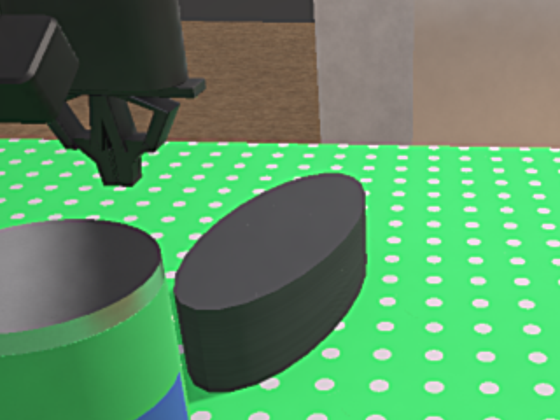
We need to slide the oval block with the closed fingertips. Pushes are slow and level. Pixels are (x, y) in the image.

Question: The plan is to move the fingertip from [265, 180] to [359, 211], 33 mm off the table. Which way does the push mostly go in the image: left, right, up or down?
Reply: right

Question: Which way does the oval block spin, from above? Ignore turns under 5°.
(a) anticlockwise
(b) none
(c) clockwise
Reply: c
